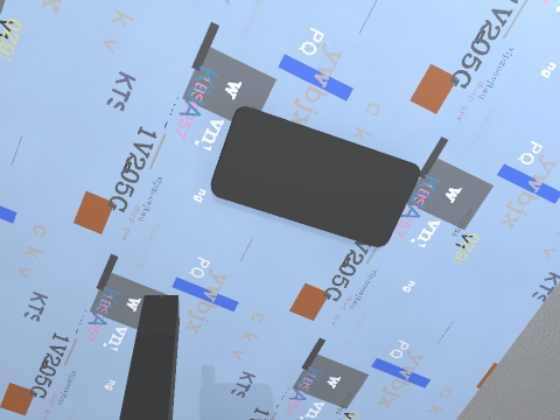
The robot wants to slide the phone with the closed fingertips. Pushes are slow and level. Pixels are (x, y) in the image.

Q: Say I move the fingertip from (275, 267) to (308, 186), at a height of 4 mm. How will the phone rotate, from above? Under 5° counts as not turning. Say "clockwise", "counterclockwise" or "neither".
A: neither
